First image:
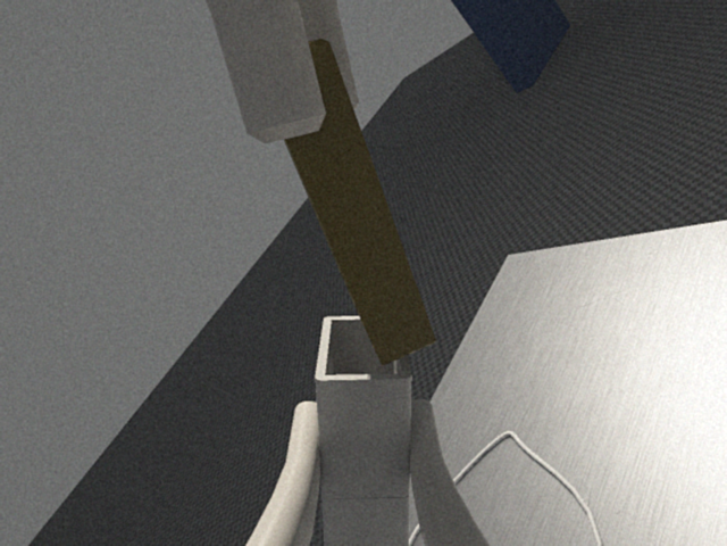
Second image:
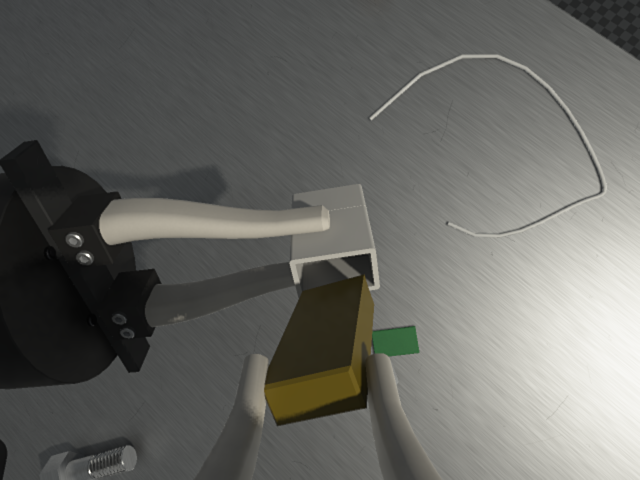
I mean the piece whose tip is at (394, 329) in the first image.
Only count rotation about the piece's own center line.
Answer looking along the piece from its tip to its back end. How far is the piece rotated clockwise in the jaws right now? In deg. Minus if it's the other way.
19

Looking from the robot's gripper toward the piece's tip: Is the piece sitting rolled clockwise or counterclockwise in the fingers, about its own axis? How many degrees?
19° counterclockwise

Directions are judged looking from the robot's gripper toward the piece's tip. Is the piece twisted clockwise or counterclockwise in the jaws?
Counterclockwise

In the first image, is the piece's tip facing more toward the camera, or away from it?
Away

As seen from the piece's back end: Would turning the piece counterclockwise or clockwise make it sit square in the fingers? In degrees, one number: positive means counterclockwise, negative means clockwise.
-19
